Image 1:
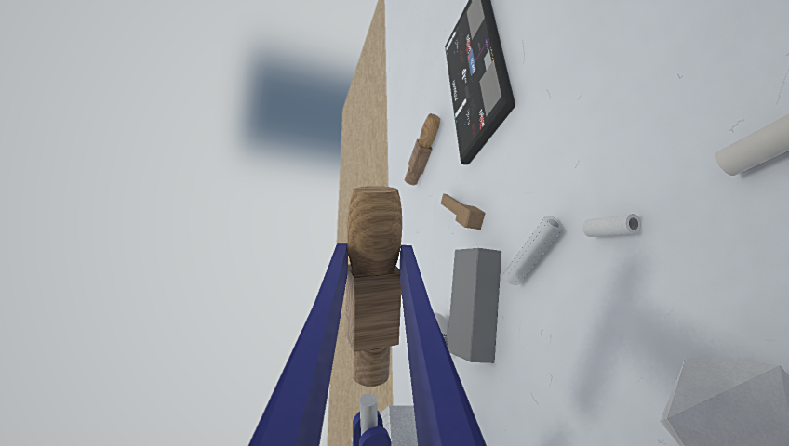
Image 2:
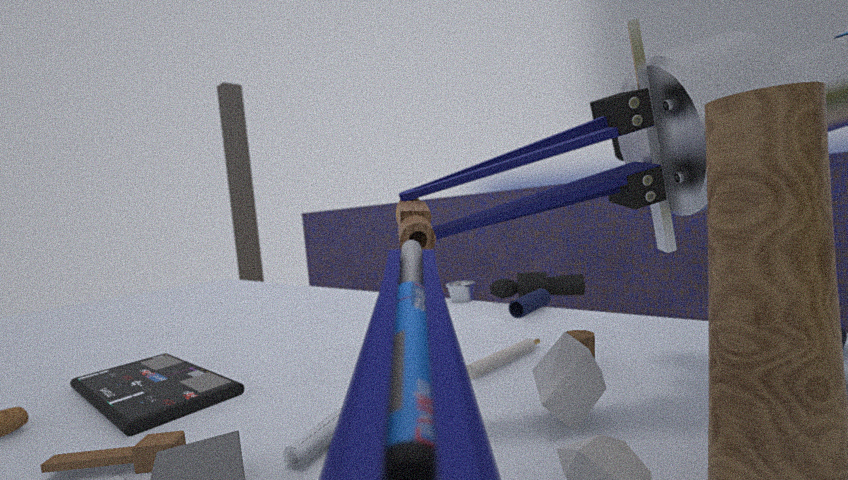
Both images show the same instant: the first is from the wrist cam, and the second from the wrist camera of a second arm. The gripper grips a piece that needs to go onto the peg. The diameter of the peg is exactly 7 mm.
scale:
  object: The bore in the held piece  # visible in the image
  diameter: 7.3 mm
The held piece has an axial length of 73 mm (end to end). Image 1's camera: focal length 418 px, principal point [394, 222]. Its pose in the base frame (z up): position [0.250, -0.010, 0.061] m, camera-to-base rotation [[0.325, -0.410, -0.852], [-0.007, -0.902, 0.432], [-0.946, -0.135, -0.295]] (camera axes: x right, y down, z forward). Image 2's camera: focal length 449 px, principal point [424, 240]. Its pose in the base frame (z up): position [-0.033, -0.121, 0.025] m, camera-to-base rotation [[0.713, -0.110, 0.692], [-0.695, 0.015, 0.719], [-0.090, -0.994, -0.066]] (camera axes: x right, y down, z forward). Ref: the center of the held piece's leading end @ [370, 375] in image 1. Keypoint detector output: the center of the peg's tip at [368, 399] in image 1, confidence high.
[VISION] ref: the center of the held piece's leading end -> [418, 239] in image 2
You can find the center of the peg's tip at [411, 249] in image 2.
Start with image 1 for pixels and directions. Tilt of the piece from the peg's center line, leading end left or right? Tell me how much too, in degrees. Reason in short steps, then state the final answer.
Leading end at [370, 375]
50 mm back along its center line: [374, 253]
If it were straight, that would be at [366, 257]
The difference has a component of 8.1 px right
At about 2.88 px/mm, that's 8.1 / 2.88 = 2.8 mm
Its rear end leans asin(2.8 / 50) = 3° that way, so its leading end points left
Answer: 3 deg left
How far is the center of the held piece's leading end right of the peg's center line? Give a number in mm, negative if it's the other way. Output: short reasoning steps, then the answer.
Leading end at [370, 375], peg at [368, 399]
Gap along the axis ≈ 13.9 mm
Pushed straight on, it lands at [371, 403]
Its miss has a component of 3.6 px right
Scale that way ≈ 2.52 px/mm
Offset = 3.6 / 2.52 = 1.4 mm
Answer: 1.4
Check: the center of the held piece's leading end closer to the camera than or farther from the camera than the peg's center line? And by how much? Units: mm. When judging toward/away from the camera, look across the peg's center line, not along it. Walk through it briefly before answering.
Image 1: leading end at [370, 375], peg at [368, 399]
Image 2: leading end at [418, 239], peg at [411, 249]
Let g be the gap along the axis, d the offset away from image 1's camera, and s the offset to the right in image 1
s ≈ 1.4 mm
In image 1 it looks 8.6 mm out along the axis: 0.73 g + 0.68 d = 8.6
In image 2 it looks 2.6 mm across the axis (right is positive): -0.97 d + 0.25 s = 2.6
Solving: g = 13.9 mm, d = -2.3 mm
Answer: 2.3 mm closer
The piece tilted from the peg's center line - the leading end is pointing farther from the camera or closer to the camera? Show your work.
If it were straight, the piece would be seen about 50° from end-on
It's seen about 54° from end-on
Its rear end leans 54 - 50 = 4° farther from the camera, so its leading end points closer to the camera
Answer: Closer
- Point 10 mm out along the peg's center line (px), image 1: [367, 379]
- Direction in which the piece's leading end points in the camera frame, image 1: [-0.04, 0.96, 0.27]
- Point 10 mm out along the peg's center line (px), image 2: [411, 240]
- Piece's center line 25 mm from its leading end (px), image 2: [414, 226]
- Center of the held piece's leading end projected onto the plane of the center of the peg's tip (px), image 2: [418, 251]
